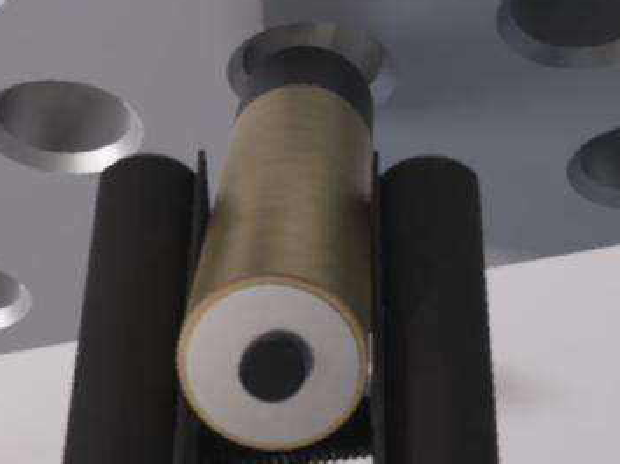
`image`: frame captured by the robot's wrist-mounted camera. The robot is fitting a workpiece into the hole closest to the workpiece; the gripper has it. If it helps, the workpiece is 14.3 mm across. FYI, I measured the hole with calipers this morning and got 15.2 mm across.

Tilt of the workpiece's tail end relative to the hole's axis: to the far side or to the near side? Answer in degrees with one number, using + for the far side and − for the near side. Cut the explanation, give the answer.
-33
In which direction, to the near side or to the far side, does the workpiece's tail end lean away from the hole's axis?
near side
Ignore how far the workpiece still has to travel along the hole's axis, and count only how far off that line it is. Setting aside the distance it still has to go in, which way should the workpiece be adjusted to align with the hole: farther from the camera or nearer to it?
Nearer
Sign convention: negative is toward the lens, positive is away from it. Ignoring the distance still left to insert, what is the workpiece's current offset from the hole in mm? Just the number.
0.7
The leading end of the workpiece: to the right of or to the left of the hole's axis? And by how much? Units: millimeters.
left, 0.5 mm
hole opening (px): [312, 74]
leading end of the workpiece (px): [306, 107]
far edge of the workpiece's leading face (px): [303, 170]
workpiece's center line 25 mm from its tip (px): [292, 213]
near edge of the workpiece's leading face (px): [309, 44]
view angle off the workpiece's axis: 22°
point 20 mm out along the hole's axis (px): [309, 242]
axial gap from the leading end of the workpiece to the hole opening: 3.8 mm
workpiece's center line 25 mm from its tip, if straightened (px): [302, 330]
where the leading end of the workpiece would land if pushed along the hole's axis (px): [307, 78]
